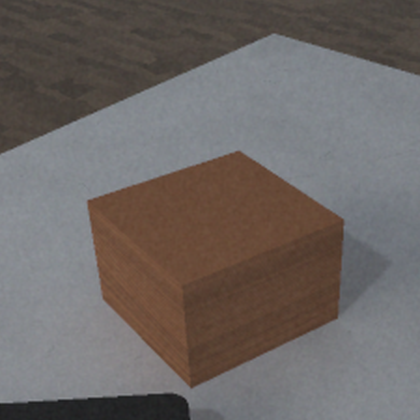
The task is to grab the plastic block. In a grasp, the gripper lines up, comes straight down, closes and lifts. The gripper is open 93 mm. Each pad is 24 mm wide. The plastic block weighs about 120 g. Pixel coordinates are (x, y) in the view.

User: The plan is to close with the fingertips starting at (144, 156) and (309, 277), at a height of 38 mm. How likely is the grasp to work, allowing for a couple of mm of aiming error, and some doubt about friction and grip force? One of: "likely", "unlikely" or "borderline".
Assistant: borderline
